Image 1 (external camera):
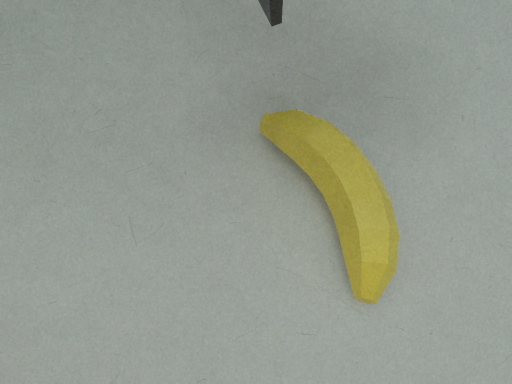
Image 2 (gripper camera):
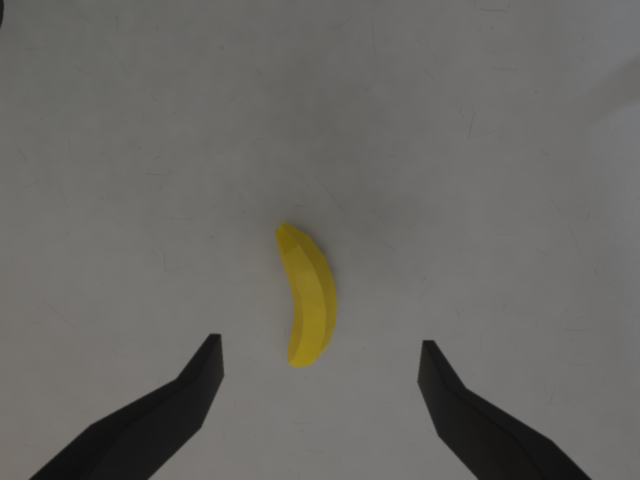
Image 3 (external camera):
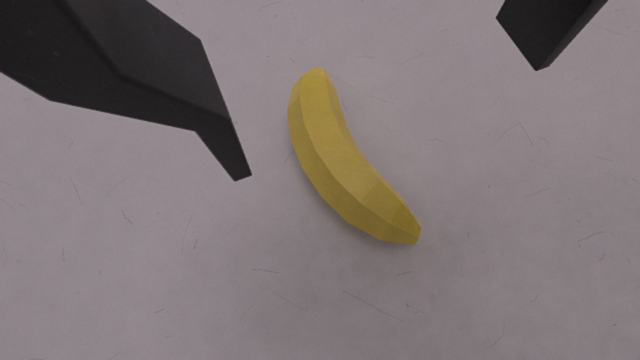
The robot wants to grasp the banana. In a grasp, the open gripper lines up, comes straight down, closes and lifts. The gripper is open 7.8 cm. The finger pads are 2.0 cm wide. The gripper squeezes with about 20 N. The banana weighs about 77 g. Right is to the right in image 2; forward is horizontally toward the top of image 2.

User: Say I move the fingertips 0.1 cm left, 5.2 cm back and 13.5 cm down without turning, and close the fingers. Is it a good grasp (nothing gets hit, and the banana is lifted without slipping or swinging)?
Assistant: Yes
